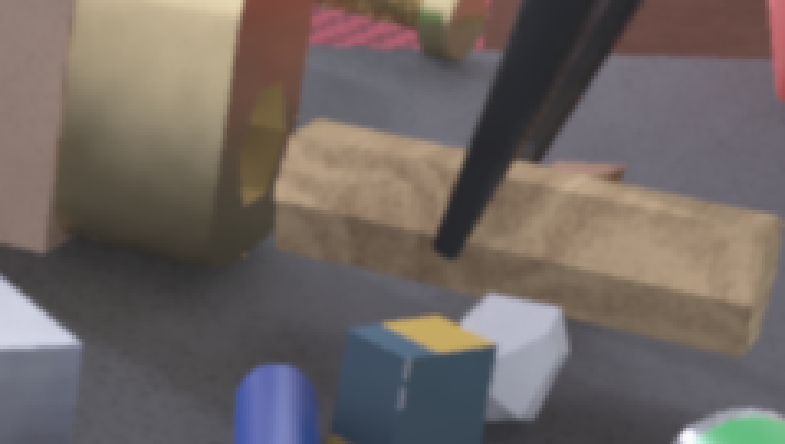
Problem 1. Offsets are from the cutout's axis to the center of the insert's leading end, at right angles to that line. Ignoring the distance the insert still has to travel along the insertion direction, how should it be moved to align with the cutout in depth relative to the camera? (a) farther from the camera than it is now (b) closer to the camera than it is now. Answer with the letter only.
a
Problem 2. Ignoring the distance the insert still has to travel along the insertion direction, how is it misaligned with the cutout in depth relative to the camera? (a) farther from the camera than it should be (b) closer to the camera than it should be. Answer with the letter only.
b
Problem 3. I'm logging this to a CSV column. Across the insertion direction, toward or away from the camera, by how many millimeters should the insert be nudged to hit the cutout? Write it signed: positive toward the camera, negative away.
-20.0
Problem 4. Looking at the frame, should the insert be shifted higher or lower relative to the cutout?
Higher
